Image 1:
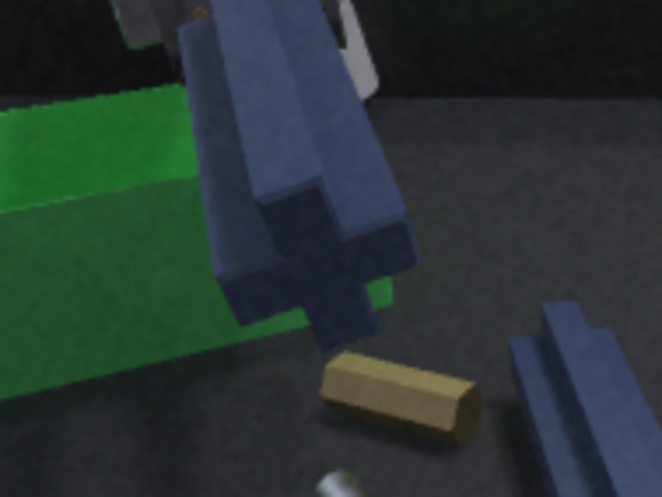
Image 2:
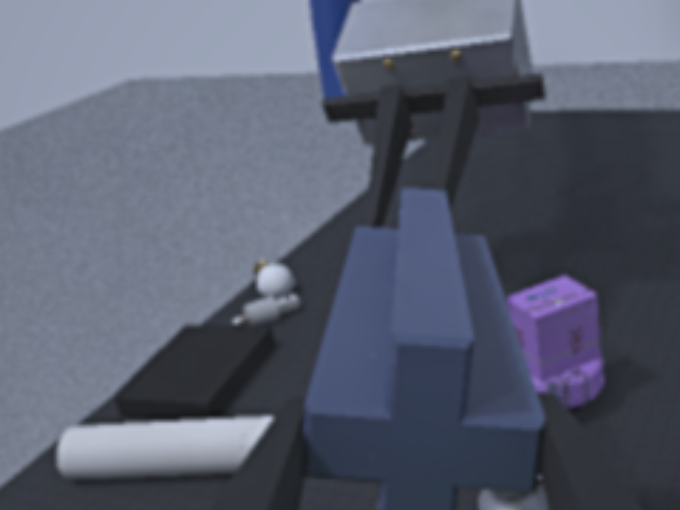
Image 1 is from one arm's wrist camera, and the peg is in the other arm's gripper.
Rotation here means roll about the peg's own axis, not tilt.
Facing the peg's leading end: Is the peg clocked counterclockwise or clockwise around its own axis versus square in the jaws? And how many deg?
Counterclockwise, 6°
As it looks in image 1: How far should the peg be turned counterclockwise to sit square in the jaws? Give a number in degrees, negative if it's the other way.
-6
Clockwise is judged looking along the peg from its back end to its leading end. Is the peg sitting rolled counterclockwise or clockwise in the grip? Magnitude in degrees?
Clockwise, 6°
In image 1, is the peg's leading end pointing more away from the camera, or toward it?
Toward
